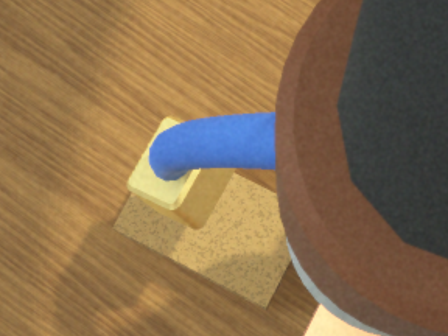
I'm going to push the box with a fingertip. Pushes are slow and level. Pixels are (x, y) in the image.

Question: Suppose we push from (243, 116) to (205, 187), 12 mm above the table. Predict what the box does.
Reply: It slides, and turns counterclockwise by about 5° (seen from above).
